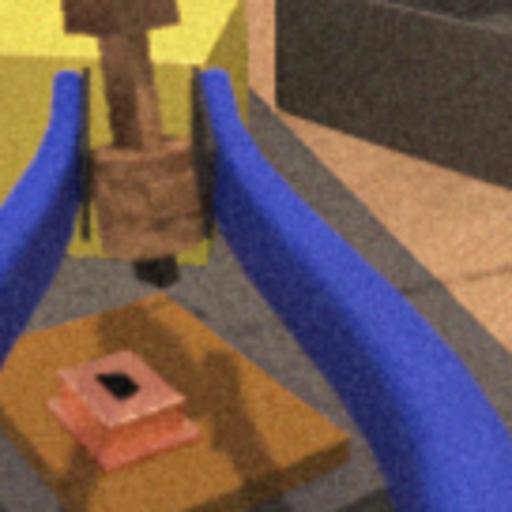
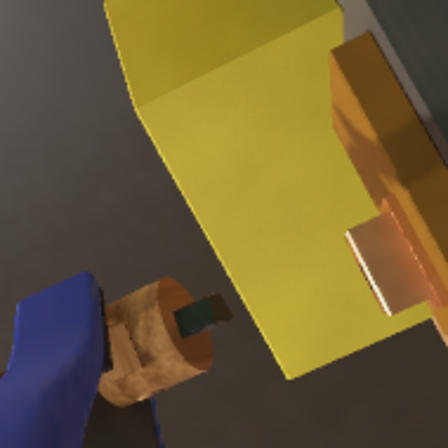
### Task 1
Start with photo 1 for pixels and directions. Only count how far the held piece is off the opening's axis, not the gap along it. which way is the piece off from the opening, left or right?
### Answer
right
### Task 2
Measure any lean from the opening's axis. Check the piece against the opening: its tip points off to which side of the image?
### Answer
Right
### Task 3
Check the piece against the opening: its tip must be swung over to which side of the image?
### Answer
Left
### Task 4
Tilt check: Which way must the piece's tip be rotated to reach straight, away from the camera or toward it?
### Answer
The tip must be rotated 12° away from the camera.
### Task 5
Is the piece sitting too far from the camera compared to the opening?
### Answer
No
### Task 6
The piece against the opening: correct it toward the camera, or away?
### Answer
away
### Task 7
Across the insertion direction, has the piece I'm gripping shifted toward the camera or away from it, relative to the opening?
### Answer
It has shifted toward the camera.
